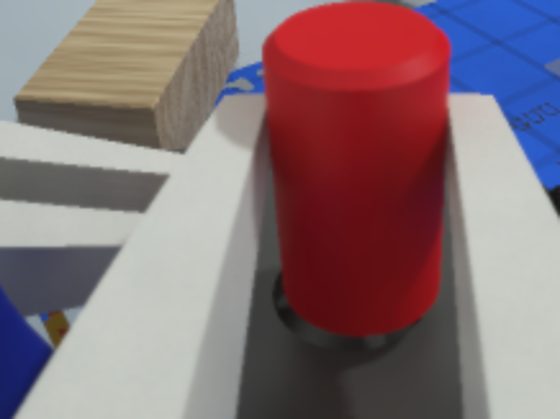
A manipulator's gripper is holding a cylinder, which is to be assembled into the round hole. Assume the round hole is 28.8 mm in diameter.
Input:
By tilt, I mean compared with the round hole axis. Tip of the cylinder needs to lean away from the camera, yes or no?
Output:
Yes
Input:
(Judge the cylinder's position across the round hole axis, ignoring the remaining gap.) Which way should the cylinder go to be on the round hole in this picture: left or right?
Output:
left
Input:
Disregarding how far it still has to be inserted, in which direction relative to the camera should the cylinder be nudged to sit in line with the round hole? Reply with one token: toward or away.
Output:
away
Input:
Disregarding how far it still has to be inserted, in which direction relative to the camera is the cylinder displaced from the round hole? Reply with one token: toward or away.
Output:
toward
